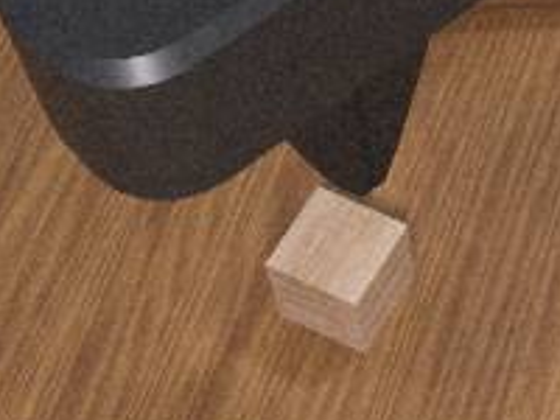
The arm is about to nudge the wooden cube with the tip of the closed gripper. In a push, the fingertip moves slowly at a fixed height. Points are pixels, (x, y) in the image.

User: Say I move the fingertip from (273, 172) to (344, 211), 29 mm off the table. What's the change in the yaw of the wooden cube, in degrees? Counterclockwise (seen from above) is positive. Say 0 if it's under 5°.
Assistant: -26

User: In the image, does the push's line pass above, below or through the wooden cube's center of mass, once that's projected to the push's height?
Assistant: Above it

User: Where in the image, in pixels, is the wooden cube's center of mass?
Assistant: (342, 270)

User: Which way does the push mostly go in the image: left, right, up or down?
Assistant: right
